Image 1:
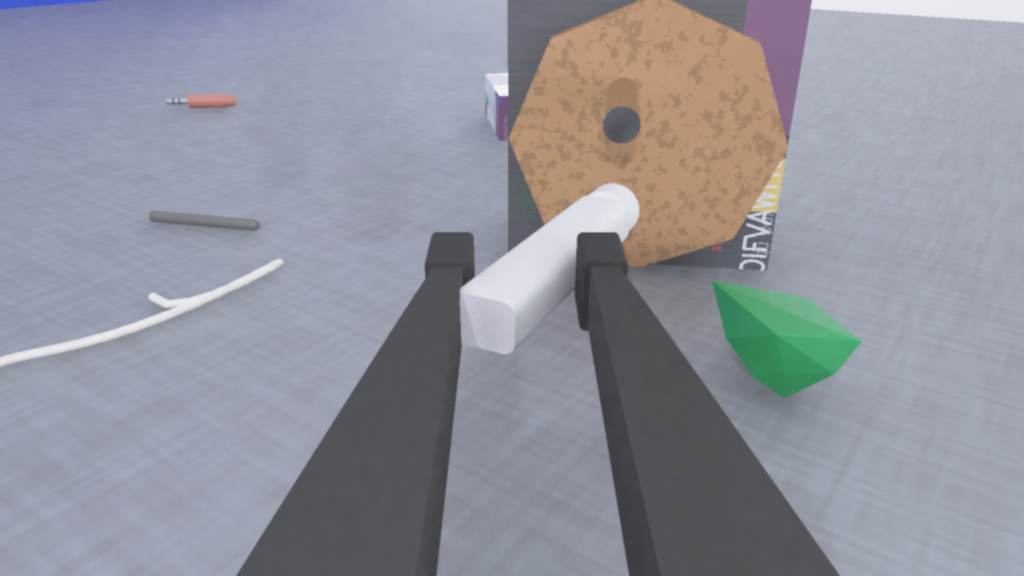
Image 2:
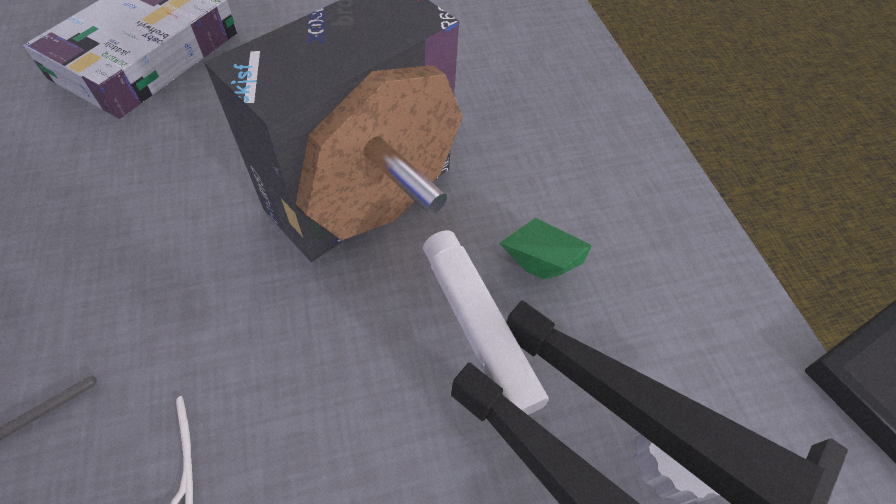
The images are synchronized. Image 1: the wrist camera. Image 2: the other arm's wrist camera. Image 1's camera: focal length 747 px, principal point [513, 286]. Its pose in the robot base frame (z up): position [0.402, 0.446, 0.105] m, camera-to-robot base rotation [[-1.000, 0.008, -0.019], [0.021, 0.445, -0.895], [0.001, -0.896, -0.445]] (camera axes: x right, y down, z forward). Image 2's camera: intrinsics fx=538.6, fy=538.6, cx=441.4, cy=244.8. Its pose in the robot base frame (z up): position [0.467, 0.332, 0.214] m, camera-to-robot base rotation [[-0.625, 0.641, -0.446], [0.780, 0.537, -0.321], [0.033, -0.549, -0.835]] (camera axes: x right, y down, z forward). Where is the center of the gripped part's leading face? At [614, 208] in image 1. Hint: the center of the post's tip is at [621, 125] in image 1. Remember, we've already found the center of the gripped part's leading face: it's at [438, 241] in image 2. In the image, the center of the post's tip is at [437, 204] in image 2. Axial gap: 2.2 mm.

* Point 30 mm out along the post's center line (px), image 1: [620, 159]
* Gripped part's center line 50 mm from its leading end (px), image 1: [534, 277]
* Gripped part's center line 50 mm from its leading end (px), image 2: [496, 349]
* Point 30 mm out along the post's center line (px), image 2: [496, 256]
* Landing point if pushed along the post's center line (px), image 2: [435, 238]
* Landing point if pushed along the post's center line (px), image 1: [614, 205]
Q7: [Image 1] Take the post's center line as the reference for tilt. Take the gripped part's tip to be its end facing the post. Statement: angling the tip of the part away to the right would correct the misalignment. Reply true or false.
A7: false
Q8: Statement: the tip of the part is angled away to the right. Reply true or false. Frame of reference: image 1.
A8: true
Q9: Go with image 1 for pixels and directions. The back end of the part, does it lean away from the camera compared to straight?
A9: No
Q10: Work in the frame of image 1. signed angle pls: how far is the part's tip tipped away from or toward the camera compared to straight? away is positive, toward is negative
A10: +2°
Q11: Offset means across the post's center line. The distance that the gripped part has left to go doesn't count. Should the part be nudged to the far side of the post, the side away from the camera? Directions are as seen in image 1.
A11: No
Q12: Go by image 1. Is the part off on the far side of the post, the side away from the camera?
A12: Yes
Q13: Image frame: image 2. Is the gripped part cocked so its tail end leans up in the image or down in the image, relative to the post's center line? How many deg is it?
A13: Down, 16°
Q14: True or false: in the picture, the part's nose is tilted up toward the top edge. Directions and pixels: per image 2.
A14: True
